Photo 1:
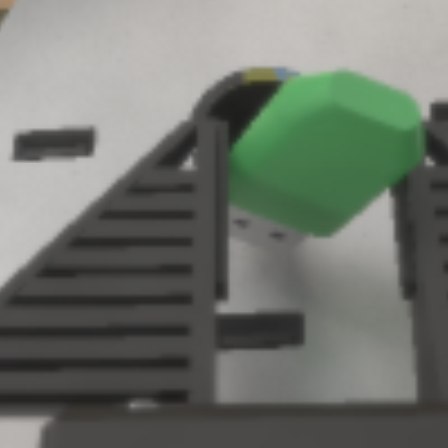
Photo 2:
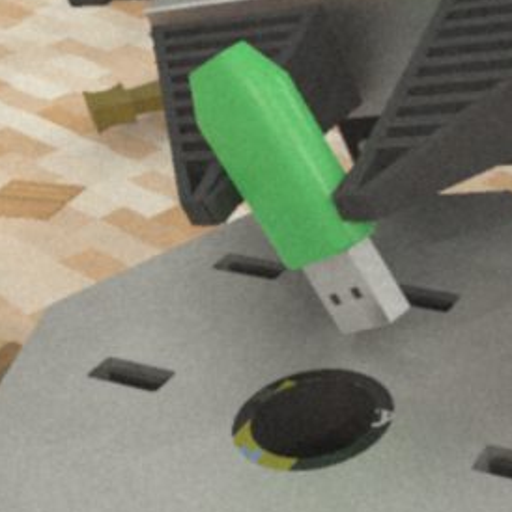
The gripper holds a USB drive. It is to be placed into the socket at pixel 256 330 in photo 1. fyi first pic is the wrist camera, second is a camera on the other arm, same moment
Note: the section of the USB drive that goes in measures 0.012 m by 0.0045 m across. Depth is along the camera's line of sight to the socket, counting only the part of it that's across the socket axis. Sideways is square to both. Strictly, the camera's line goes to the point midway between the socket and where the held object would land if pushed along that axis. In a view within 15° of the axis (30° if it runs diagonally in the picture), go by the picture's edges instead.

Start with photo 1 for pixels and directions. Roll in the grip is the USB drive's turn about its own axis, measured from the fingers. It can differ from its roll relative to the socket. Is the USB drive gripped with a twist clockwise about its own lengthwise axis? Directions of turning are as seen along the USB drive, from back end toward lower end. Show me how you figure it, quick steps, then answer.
Across its lower end, its midline runs from [208, 214] to [289, 243]
Square in the fingers, that would run from [207, 224] to [290, 233]
So it's rolled about 14° clockwise
So: Yes
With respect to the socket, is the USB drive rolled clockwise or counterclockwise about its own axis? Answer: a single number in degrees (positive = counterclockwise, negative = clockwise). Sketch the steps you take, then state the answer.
Across its lower end, its midline runs from [208, 214] to [289, 243]
Matched to the socket, that would run from [207, 222] to [290, 235]
So it's rolled about 12° clockwise
So: -12
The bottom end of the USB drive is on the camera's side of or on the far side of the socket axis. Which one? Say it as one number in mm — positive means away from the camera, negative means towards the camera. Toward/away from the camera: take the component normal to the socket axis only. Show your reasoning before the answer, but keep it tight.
Photo 1: lower end at [249, 229], socket at [256, 330]
Photo 2: lower end at [376, 321], socket at [418, 297]
Let g be the gap along the axis, d the offset away from photo 1's camera, and s the offset to the right in photo 1
s ≈ 4.3 mm
In photo 1 it looks 12.9 mm out along the axis: 0.39 g + 0.92 d - 0.03 s = 12.9
In photo 2 it looks -2.7 mm out along the axis: 0.85 g - 0.53 d + 0.1 s = -2.7
Solving: g = 4.1 mm, d = 12.4 mm
So: 12.4
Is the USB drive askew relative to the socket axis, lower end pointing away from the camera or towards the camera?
Away
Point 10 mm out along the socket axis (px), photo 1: [244, 302]
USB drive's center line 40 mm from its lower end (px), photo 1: [370, 104]
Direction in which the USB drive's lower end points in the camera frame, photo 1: [-0.34, 0.40, 0.85]
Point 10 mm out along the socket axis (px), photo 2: [410, 240]
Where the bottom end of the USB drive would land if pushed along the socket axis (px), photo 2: [380, 344]
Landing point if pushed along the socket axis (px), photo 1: [254, 241]
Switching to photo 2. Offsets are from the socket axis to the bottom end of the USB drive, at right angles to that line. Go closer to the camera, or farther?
Farther.
